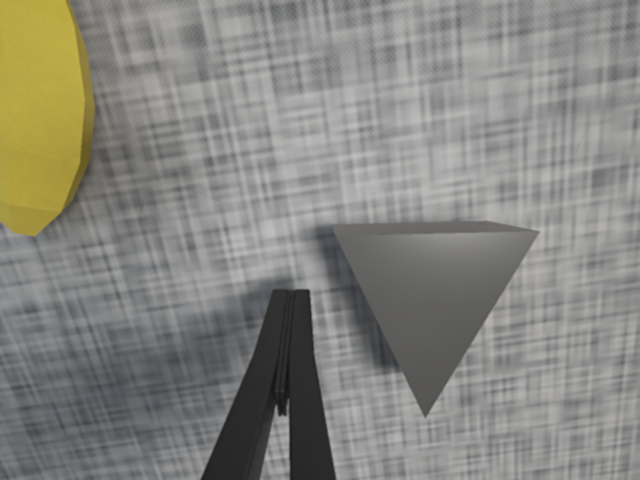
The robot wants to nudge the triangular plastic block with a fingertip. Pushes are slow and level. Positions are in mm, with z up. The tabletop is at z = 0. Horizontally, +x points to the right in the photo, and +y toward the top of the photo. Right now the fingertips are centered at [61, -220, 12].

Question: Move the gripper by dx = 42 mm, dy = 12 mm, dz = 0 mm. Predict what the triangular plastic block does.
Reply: It slides, and turns clockwise by about 25° (seen from above).

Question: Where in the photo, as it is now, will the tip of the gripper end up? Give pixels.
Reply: [391, 273]

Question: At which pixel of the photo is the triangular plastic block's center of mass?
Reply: [418, 287]

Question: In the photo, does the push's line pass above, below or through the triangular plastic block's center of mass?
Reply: Above it
